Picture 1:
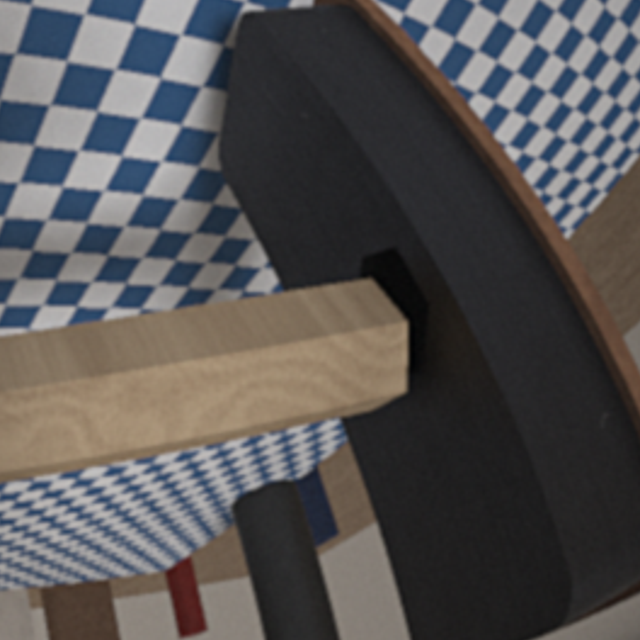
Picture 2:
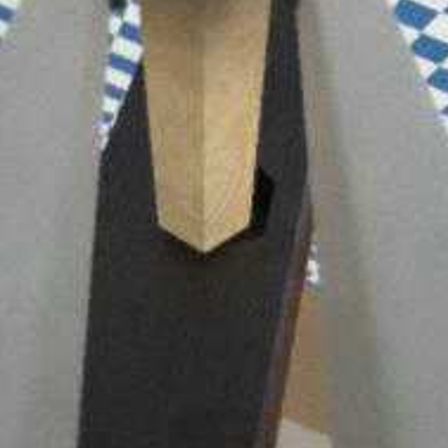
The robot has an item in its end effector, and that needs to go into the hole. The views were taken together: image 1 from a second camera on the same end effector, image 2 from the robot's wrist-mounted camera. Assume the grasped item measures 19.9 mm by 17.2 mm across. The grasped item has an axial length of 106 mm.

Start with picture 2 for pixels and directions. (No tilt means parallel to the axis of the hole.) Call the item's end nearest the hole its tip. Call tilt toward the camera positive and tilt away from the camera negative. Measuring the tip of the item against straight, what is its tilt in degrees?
-2°

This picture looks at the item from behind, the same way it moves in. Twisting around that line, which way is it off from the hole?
Counterclockwise.

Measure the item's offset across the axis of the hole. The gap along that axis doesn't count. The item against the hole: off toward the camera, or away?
toward the camera

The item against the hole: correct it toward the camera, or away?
away

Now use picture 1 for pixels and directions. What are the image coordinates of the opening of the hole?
(390, 312)

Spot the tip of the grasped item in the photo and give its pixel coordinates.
(372, 345)

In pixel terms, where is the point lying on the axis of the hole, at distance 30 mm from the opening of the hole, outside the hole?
(223, 350)

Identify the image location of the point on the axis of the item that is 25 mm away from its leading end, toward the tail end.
(237, 371)

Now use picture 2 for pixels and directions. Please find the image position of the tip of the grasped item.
(204, 198)

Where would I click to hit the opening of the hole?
(226, 196)

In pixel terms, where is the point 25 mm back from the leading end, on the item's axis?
(204, 137)

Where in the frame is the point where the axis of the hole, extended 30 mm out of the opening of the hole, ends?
(216, 120)

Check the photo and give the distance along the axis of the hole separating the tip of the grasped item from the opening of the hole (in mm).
4

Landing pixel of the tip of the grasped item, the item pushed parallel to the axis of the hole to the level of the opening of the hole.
(205, 206)

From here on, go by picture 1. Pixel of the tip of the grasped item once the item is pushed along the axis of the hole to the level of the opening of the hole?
(390, 341)
